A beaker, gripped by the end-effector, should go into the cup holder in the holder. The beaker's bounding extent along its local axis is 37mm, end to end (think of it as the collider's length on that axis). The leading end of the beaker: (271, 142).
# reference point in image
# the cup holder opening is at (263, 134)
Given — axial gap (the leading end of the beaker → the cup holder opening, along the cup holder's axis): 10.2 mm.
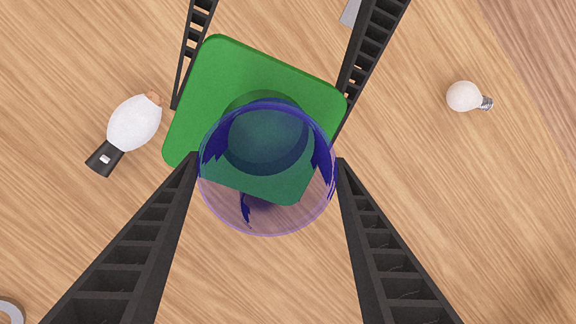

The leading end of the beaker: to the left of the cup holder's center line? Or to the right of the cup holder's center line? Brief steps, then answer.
Leading end at (271, 142), cup holder at (263, 134)
Gap along the axis ≈ 10.2 mm
Pushed straight in, it lands at (268, 134)
Its miss has a component of 5.0 px right
Scale that way ≈ 2.34 px/mm
Offset = 5.0 / 2.34 = 2.1 mm
Final answer: Right
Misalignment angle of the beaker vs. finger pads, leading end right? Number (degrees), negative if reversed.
2
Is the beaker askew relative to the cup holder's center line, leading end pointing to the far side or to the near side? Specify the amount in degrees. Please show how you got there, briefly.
Leading end at (271, 142)
30 mm back along its center line: (267, 166)
If it were straight, that would be at (280, 173)
The difference has a component of 9.2 px to the near side
At about 2.7 px/mm, that's 9.2 / 2.7 = 3.4 mm
Its rear end leans asin(3.4 / 30) = 7° that way, so its leading end points to the far side
Final answer: Far side, 7 degrees
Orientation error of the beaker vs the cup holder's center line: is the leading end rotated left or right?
Right
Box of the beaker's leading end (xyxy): [225, 97, 316, 185]
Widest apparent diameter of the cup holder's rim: 91 px
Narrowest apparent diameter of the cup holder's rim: 86 px
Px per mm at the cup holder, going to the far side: 2.2
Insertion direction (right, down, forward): [-0.14, -0.39, 0.91]
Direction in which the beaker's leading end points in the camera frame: [0.00, -0.31, 0.95]
